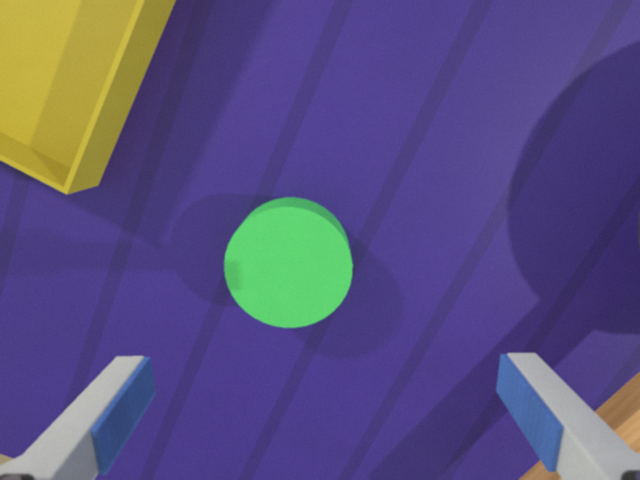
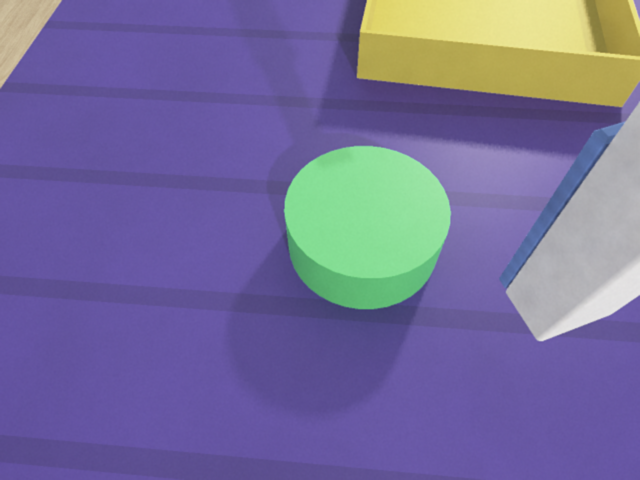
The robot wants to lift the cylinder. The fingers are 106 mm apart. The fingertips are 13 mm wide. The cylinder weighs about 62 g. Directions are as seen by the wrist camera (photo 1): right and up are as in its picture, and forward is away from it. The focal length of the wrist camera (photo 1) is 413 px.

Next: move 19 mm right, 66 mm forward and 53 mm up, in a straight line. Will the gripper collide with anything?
Yes
